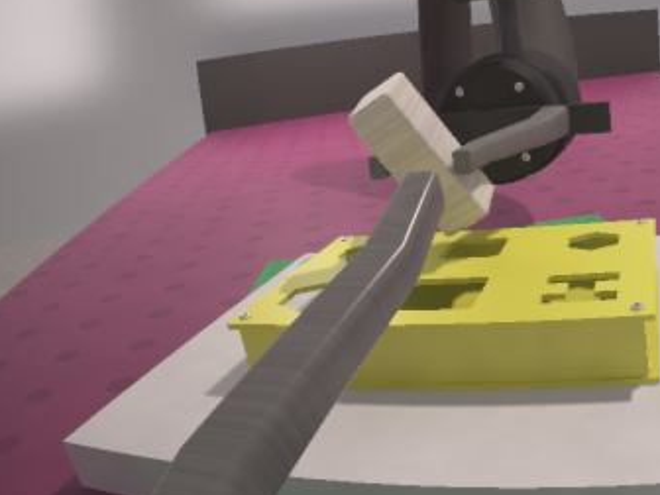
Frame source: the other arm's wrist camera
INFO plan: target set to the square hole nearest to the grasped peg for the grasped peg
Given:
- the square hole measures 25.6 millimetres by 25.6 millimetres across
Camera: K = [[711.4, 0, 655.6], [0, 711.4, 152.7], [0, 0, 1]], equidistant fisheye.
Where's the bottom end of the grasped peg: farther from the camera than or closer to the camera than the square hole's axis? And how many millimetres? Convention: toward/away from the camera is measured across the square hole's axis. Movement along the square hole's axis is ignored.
Can't tell exactly from this view: probably between 2.0 mm closer and 11.0 mm farther. I'd look again from closer, or from another side.
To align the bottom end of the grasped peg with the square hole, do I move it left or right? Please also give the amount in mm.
left, 1.0 mm
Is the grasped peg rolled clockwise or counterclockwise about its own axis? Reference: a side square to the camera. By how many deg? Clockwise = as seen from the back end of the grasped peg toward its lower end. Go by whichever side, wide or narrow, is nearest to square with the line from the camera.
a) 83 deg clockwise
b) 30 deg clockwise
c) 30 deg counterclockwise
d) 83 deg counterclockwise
b
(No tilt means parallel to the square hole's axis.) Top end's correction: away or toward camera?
away
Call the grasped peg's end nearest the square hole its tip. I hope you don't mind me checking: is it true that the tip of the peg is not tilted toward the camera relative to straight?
Yes
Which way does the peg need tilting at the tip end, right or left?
Left
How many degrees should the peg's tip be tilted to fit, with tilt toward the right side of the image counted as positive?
-31°
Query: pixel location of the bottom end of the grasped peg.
[472, 212]
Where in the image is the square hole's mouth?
[474, 247]
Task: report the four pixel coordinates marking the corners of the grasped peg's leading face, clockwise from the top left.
[458, 209], [494, 189], [486, 216], [449, 237]
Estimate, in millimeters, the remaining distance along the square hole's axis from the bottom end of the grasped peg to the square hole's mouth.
14.4 mm
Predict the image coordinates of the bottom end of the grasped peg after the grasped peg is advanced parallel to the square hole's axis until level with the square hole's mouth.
[476, 244]
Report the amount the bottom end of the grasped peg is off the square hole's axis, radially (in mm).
4.0 mm
